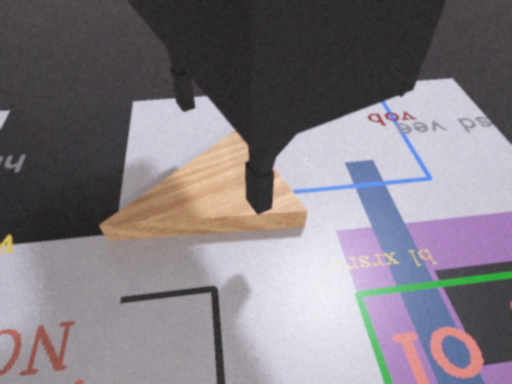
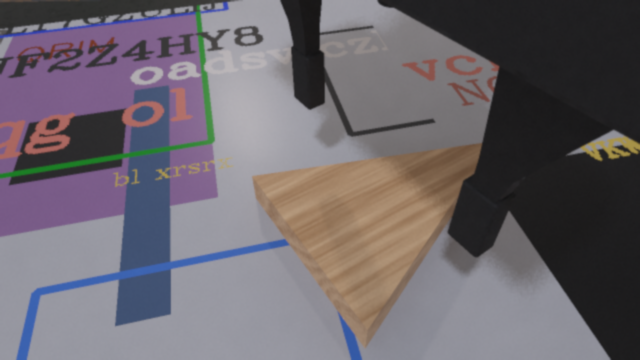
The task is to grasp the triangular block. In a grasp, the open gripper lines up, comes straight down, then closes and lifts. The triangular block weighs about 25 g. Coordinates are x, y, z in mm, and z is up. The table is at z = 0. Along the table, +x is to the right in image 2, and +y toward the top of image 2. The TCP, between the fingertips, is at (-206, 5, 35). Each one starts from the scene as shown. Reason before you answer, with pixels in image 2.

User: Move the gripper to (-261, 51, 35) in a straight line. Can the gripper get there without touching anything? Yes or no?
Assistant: Path of the gripper's tip: (377, 159) to (224, 78)
Height above the table: 35 mm to 35 mm
Nothing is in the way.
Answer: Yes

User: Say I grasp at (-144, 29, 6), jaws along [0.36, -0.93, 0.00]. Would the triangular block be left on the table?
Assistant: Open fingertips: (474, 119) and (585, 229)
Their height above the table: 6 mm
Way in: clear.
Between the pads: nothing. They close 5 mm to the side of it.
Answer: Yes

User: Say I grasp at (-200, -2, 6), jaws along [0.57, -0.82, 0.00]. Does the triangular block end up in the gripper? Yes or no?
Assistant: Open fingertips: (334, 177) and (459, 302)
Their height above the table: 6 mm
Way in: a finger hits the triangular block at (325, 168).
Answer: No

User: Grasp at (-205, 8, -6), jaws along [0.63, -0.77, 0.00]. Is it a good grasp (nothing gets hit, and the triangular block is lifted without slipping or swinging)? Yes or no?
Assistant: Open fingertips: (317, 184) and (438, 290)
Their height above the table: -6 mm
Way in: a finger hits the table at (471, 297).
Answer: No

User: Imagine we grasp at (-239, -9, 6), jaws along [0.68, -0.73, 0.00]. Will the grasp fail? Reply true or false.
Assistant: Open fingertips: (223, 197) and (347, 314)
Their height above the table: 6 mm
Way in: a finger hits the triangular block at (376, 316).
Answer: true
